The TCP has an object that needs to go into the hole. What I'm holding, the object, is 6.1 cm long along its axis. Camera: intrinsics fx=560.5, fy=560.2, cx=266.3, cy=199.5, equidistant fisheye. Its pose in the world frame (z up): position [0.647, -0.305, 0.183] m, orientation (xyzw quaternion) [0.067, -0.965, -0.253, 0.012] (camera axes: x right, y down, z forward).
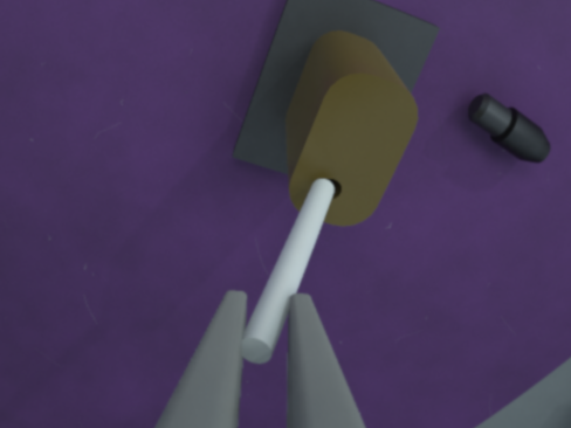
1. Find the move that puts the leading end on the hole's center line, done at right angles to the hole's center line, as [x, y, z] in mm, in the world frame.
[-2.3, 1.2, 0.0]

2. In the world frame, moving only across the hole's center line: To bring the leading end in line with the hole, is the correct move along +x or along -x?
-x

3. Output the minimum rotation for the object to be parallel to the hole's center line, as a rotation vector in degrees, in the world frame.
[1, -15, 0]

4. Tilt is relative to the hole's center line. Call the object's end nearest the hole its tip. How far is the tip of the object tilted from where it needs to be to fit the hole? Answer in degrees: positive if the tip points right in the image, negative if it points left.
+15°

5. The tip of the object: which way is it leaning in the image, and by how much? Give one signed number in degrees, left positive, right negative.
-15°

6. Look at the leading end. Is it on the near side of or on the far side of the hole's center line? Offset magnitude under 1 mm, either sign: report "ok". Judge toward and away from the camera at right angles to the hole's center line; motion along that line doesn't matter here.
near side

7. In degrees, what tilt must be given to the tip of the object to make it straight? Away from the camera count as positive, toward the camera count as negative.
-4°

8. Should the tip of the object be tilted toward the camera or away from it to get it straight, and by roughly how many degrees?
Toward the camera, 4°

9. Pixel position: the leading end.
(322, 189)

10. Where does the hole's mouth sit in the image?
(329, 189)

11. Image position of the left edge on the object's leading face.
(311, 189)

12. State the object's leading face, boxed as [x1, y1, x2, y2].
[311, 178, 334, 199]

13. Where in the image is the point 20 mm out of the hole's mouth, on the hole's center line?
(337, 230)

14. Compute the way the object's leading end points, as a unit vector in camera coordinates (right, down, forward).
[0.27, -0.46, 0.85]

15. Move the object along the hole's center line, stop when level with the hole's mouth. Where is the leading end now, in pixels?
(322, 184)

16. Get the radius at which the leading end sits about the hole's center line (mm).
2.6 mm
